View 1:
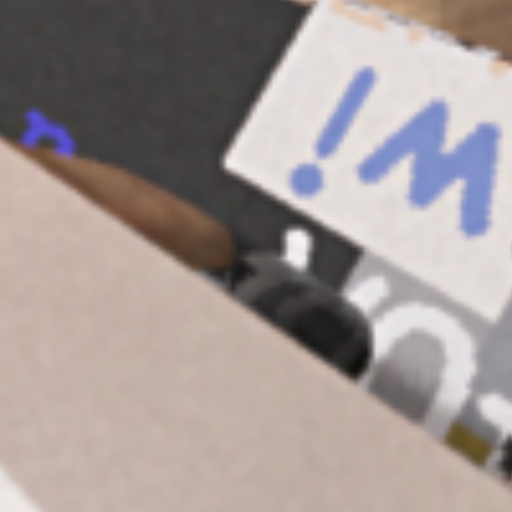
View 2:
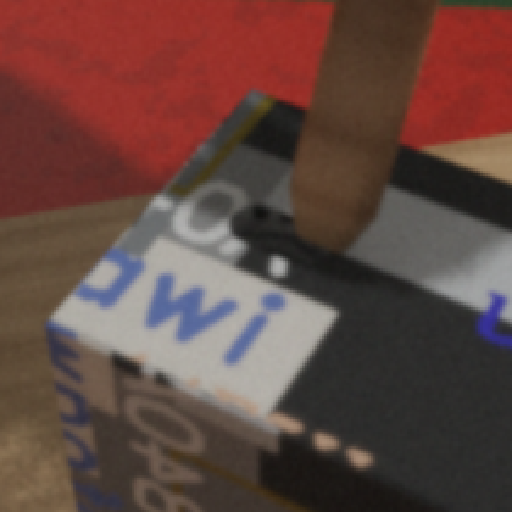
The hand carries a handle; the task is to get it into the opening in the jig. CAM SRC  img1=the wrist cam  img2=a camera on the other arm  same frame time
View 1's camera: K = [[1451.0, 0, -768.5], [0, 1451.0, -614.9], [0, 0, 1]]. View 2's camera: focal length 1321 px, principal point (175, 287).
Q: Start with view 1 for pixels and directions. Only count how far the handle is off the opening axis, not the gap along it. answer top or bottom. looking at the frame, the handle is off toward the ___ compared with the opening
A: top

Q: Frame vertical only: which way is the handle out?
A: Toward the top

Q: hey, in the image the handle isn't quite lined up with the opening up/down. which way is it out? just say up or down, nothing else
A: up

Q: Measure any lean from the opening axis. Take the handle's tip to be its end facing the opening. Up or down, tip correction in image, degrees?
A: Down 21.1°

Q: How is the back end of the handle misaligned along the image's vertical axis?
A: Tilted down

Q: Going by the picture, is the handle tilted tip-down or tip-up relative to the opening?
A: tip-up

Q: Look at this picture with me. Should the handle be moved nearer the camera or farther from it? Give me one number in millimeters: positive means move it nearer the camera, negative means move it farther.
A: +5.1 mm

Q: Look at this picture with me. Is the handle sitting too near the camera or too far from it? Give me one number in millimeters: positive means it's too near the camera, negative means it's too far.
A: -5.1 mm

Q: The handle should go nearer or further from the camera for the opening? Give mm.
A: Nearer, 5.1 mm.
